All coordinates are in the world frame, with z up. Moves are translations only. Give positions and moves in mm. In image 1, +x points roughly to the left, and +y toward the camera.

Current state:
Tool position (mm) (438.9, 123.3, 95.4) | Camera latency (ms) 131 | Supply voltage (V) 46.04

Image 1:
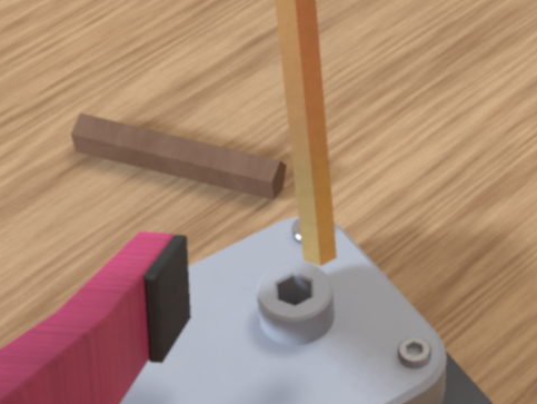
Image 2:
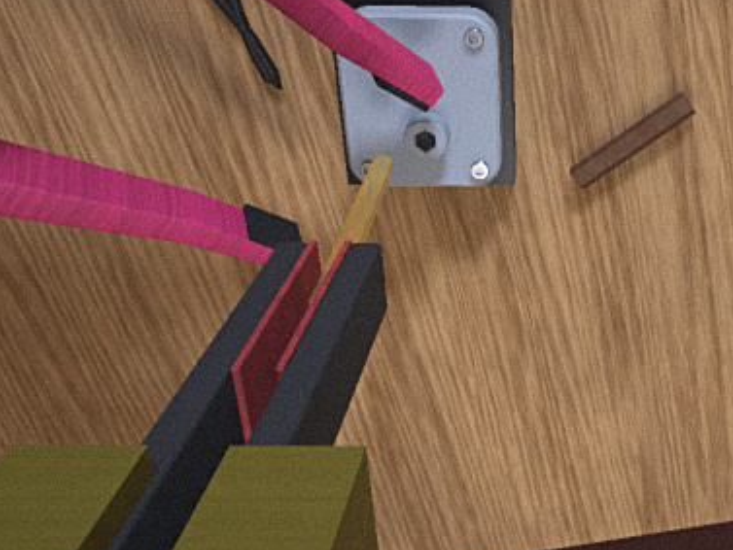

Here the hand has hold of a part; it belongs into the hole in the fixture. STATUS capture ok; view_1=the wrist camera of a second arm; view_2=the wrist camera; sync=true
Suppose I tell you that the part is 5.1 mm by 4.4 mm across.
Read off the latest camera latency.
131 ms
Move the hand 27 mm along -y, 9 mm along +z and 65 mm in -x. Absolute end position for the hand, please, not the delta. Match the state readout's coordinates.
(373.9, 96.3, 104.4)
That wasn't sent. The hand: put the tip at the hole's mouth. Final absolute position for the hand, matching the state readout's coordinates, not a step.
(443.7, 117.2, 80.5)
